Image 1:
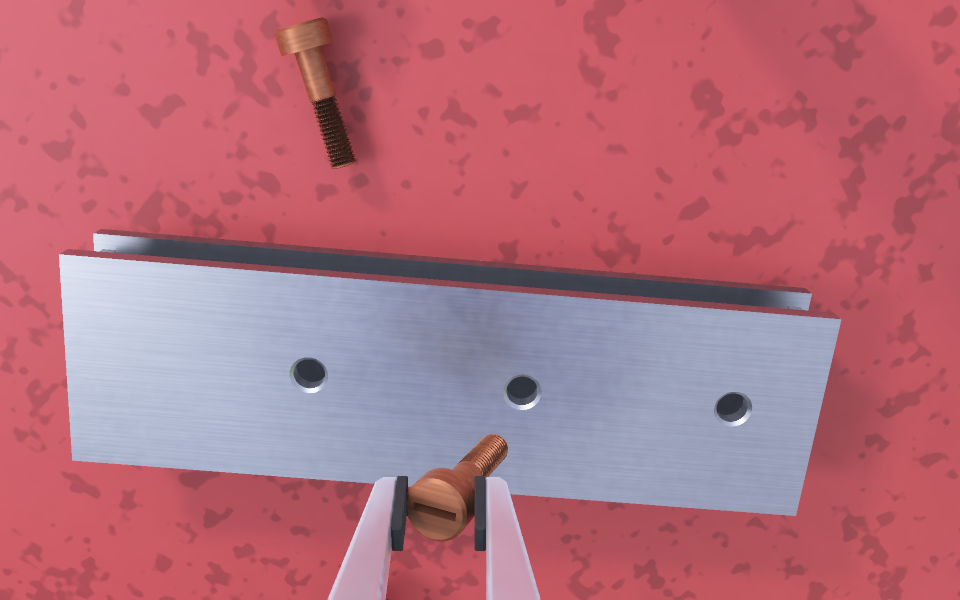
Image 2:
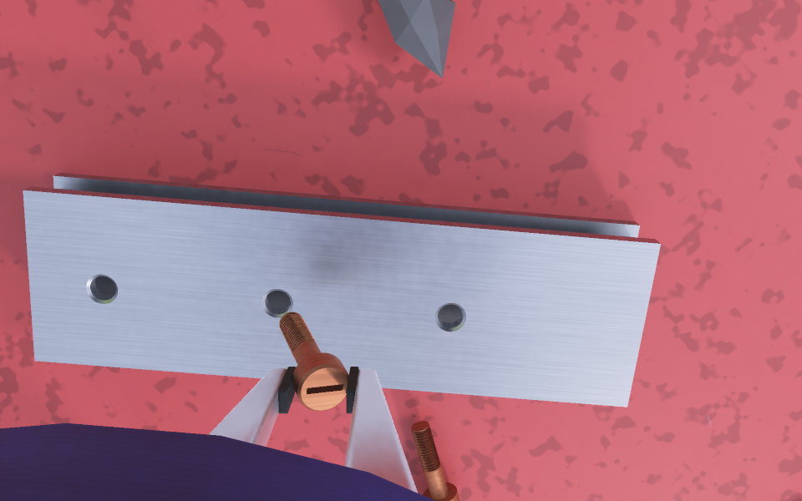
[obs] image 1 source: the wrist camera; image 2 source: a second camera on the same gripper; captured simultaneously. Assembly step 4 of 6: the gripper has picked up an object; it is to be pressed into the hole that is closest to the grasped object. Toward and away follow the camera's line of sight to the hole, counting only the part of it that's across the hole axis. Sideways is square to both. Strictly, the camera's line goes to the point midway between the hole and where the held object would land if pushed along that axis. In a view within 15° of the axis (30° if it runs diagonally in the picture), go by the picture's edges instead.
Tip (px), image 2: [290, 322]

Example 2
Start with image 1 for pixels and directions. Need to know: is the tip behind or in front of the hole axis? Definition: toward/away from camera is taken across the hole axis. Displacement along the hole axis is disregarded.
Behind

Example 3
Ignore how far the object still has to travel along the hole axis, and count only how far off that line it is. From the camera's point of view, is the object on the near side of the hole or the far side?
The far side.

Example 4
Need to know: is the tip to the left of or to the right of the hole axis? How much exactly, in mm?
Left, 7 mm
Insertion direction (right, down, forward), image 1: [0.00, -0.32, 0.95]
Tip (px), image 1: [494, 447]

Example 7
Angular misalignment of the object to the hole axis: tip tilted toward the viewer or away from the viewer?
Away

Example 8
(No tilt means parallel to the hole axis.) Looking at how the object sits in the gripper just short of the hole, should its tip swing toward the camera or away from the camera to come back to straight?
Its tip should swing 8° toward the camera.
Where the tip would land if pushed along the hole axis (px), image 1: [492, 404]
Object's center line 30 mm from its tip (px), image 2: [324, 387]
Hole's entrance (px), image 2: [277, 303]
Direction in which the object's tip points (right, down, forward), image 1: [0.35, -0.21, 0.91]
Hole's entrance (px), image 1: [522, 392]
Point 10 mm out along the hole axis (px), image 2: [271, 317]

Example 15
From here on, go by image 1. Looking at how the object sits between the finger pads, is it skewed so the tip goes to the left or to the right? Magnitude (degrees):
Right, 21°
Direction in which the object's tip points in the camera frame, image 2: [-0.35, -0.38, 0.86]

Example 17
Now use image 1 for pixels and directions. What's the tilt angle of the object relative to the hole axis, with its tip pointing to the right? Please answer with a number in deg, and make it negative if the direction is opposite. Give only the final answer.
20
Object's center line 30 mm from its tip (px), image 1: [435, 509]
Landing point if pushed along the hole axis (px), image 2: [301, 293]
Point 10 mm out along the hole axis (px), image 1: [524, 412]
